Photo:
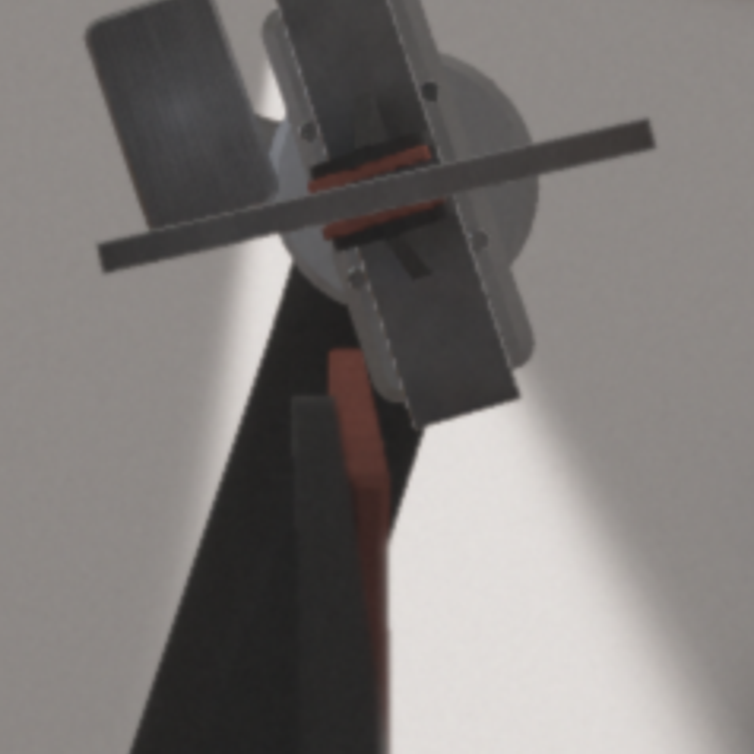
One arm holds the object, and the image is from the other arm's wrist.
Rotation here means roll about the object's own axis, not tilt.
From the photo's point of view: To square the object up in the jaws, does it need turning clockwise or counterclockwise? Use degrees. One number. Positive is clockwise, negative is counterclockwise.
-5
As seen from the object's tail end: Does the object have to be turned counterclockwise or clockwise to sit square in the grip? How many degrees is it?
5 degrees clockwise
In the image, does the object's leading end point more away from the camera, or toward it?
Toward
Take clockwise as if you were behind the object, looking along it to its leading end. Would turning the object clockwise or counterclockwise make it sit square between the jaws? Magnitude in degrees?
5 degrees clockwise
